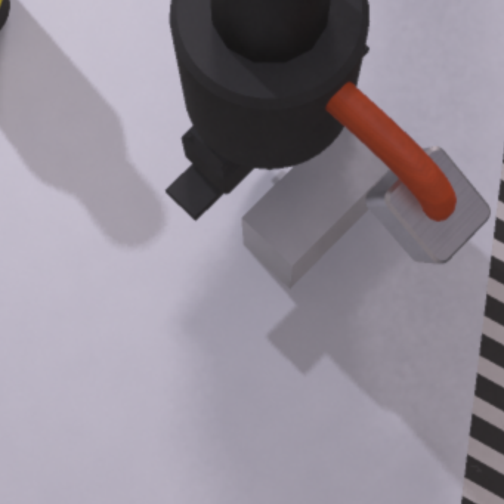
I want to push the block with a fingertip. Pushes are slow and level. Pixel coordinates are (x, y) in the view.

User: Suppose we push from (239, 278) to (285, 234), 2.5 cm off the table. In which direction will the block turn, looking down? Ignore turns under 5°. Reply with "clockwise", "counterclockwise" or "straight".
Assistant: straight
